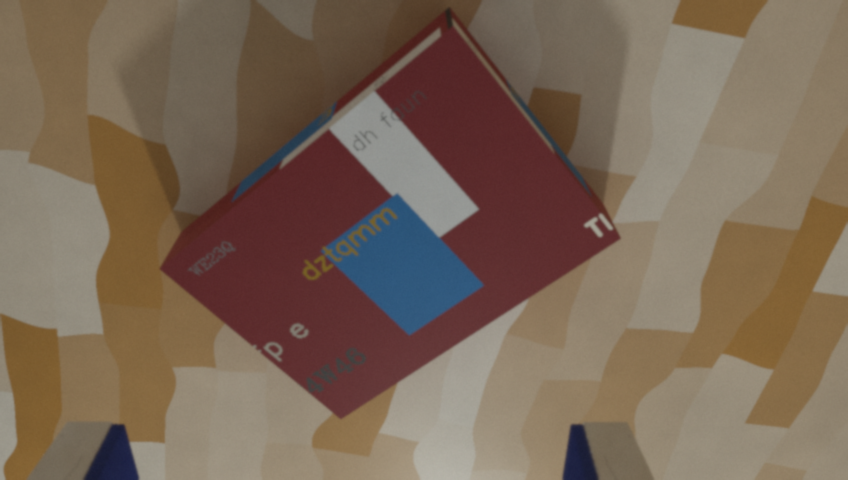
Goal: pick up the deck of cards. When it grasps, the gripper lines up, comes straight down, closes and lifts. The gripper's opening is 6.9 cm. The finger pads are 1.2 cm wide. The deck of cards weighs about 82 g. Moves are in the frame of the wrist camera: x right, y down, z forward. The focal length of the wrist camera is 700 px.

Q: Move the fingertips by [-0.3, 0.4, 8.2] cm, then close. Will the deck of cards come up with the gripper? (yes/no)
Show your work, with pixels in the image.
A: Open fingertips: [244, 376] and [494, 376]
Their height above the table: 1.1 cm
Way in: clear.
The fingers overlap it by 0.7 cm from their tips.
They meet a corner or a slope.
That's too steep for friction to hold.
Answer: no
